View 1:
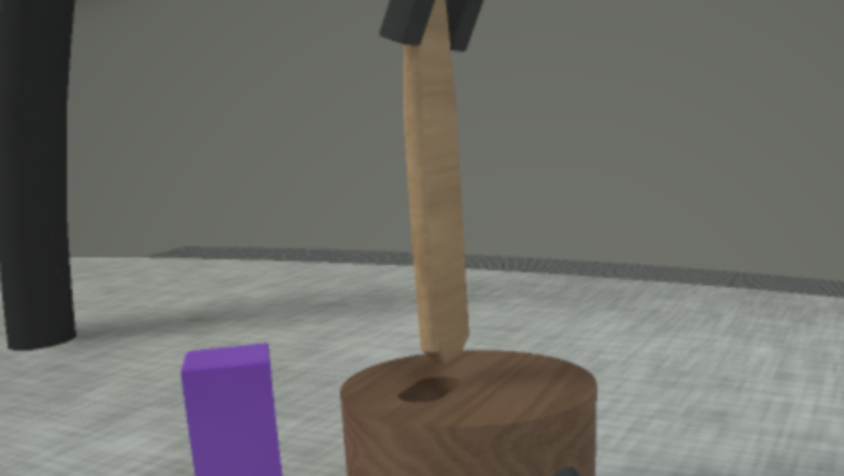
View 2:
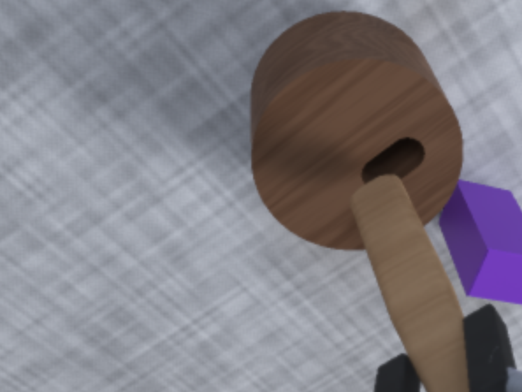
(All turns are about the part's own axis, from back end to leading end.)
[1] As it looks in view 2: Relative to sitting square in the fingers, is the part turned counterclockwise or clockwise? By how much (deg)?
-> 4 deg clockwise
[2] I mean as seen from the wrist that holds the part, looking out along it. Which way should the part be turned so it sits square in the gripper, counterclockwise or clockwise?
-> Counterclockwise
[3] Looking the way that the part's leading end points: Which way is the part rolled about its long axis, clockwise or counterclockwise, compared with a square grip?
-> Clockwise
